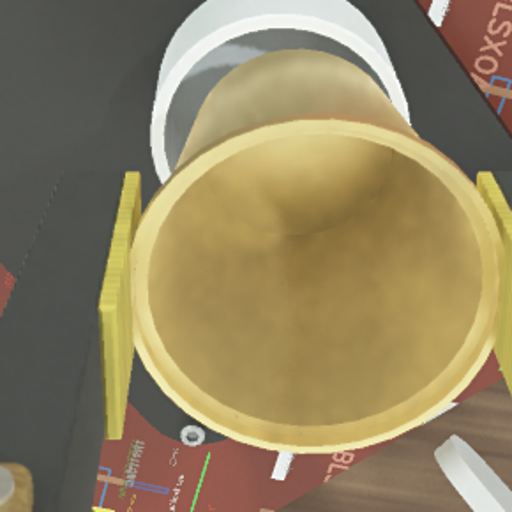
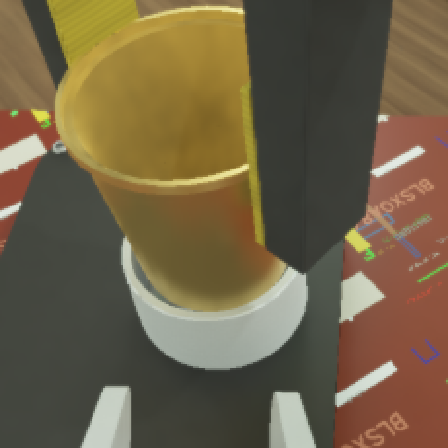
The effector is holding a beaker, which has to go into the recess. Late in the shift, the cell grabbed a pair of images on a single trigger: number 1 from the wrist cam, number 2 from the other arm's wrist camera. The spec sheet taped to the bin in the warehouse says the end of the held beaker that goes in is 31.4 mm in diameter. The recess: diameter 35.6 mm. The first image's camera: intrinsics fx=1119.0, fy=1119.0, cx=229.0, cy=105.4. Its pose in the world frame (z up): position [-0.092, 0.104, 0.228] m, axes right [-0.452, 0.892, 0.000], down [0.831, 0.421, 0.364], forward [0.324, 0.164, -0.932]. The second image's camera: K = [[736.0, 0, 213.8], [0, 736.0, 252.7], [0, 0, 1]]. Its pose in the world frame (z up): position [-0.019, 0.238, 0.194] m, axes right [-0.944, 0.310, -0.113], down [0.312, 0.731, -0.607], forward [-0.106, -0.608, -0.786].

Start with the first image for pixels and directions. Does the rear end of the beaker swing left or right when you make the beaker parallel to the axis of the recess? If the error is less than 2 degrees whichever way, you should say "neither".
neither
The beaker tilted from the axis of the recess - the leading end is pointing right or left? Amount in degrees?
0 degrees
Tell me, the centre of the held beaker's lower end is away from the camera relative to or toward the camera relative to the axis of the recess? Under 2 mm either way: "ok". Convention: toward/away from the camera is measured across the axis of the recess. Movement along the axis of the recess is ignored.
ok
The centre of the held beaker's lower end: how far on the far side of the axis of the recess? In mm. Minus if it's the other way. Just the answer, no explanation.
+1.3
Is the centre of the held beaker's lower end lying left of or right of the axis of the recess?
right
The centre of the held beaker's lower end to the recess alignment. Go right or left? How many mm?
left, 2.1 mm
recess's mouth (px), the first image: [280, 139]
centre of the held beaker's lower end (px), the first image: [295, 146]
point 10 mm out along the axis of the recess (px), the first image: [283, 166]
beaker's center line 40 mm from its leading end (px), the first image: [313, 280]
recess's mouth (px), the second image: [212, 242]
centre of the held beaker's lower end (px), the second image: [216, 249]
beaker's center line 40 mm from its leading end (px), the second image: [189, 104]
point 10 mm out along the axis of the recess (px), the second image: [206, 211]
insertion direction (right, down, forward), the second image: [0.11, 0.61, 0.79]
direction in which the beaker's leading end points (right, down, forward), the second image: [0.11, 0.61, 0.79]
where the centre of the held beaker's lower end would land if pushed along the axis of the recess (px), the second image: [216, 250]
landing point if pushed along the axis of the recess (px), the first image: [295, 145]
